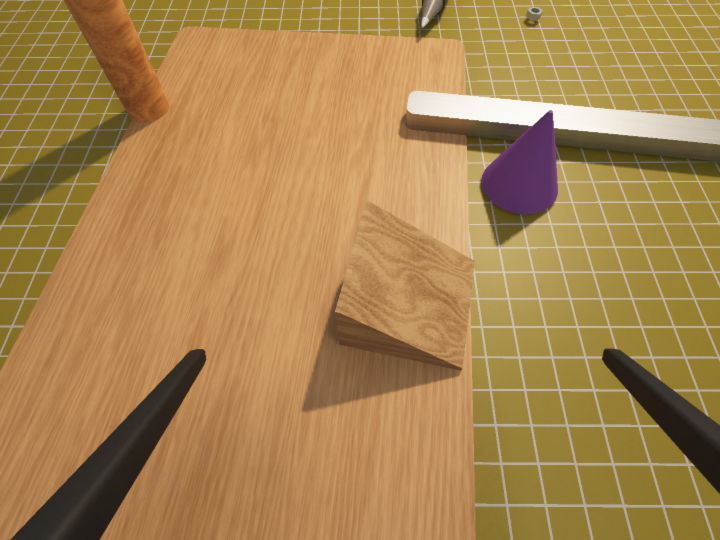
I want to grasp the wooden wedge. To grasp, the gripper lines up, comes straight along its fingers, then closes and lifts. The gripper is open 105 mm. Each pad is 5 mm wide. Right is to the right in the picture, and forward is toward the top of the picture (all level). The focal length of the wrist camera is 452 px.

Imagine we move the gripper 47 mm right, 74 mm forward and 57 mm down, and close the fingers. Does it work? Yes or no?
No

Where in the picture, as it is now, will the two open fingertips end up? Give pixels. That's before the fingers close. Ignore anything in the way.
(374, 244) and (604, 242)

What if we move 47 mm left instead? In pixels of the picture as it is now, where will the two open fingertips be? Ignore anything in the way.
(31, 355) and (424, 354)

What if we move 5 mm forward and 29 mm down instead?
(234, 372) and (558, 372)
